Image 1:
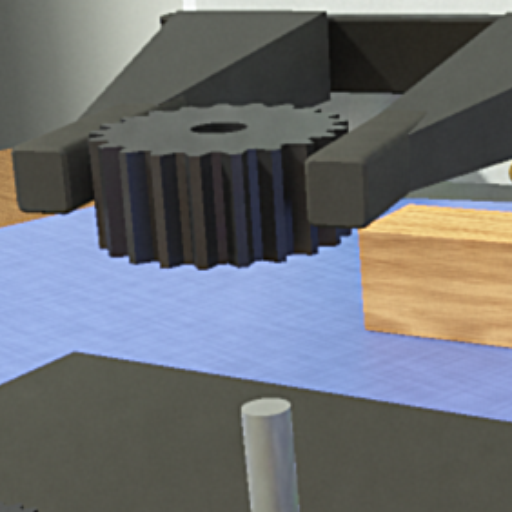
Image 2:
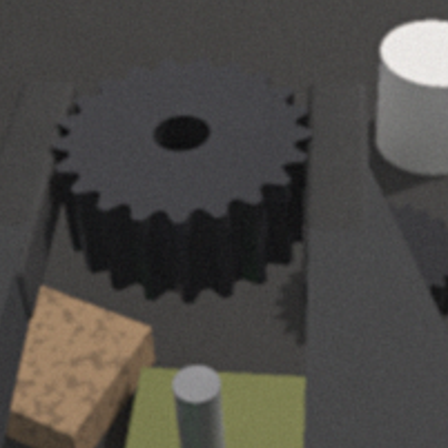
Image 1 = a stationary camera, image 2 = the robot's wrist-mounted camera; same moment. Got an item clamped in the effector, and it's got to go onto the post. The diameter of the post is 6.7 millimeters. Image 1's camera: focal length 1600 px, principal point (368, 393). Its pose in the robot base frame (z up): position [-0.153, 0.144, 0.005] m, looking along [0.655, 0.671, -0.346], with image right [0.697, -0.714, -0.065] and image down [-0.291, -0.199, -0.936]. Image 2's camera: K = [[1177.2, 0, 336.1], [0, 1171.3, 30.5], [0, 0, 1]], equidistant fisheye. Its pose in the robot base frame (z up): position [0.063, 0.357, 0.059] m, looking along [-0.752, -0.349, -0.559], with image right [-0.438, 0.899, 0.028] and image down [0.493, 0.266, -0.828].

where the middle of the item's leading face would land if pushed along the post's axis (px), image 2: (200, 344)
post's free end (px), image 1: (265, 407)

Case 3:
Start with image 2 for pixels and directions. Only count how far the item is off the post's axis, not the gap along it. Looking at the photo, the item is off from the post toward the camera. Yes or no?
No

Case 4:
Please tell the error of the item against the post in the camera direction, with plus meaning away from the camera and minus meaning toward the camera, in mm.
+7 mm
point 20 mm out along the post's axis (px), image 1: (252, 263)
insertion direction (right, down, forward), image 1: [0.06, 0.94, 0.35]
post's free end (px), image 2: (196, 383)
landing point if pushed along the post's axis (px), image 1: (245, 427)
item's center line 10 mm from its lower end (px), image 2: (183, 154)
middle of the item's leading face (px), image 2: (190, 213)
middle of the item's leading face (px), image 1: (226, 234)
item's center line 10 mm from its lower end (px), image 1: (220, 155)

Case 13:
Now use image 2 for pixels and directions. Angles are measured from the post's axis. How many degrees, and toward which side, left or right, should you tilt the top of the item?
1.6 degrees, right
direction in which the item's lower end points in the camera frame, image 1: [0.04, 0.93, 0.35]

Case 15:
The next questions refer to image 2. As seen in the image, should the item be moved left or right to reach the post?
Left
